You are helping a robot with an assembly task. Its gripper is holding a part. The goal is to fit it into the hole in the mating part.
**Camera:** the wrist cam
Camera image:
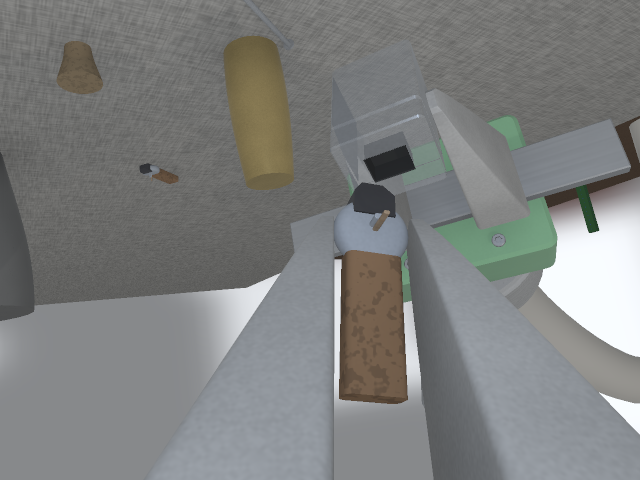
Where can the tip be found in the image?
[370, 188]

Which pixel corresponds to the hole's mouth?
[389, 164]

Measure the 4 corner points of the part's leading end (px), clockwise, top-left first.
[362, 182], [382, 185], [377, 194], [357, 190]

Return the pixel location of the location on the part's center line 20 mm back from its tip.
[371, 267]

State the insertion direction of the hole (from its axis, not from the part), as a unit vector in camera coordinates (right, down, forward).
[0.03, -0.74, 0.67]

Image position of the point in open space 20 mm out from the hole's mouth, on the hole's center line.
[396, 226]

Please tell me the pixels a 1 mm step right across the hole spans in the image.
4.3

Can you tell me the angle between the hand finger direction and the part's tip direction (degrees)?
25 deg

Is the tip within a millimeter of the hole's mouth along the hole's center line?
No

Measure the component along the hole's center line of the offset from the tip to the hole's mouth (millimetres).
5.9 mm

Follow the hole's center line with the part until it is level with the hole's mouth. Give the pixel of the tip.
[369, 171]

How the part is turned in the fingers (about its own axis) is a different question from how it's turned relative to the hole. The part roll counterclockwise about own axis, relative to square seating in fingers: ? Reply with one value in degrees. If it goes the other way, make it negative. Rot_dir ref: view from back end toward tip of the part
-12

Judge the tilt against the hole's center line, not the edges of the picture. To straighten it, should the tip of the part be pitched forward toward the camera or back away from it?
The tip should be pitched back away from the camera.

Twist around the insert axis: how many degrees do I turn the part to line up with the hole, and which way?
40°, counterclockwise

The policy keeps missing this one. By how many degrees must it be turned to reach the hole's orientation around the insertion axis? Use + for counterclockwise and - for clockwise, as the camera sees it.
40°

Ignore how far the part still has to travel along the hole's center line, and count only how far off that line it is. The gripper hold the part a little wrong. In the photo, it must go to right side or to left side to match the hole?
Right side

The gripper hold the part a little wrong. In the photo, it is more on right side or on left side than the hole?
Left side

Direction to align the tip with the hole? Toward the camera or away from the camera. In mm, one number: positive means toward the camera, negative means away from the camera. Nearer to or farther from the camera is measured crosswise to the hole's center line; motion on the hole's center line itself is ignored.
+1.5

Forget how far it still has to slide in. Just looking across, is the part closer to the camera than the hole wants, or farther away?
farther away

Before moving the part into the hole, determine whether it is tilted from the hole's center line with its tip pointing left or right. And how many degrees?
Right, 2 deg

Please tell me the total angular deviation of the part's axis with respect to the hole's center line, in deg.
14 deg
